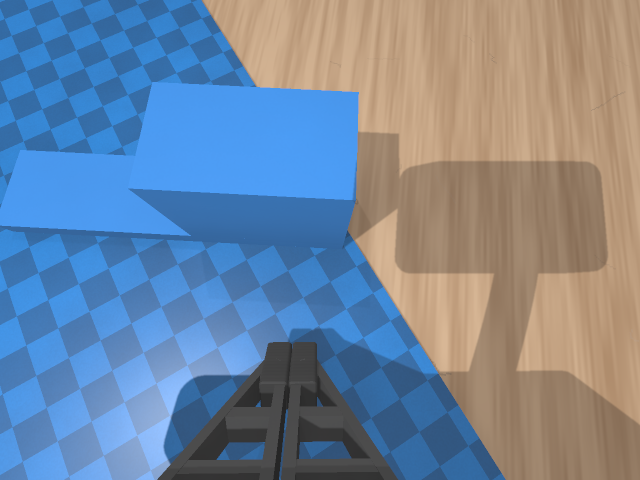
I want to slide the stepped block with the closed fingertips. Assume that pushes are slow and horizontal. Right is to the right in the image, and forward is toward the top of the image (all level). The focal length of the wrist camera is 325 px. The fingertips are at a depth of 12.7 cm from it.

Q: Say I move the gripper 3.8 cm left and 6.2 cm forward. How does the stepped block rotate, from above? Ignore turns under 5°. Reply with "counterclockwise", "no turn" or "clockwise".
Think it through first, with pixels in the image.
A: The push goes from (292, 354) to (210, 205).
In the image, it goes mostly up.
The center of mass is at (233, 183). Projected to the push's height, it's at (239, 194).
The push's line passes left of the center of mass.
Pushing up, left of the center of mass, turns it clockwise.
Answer: clockwise
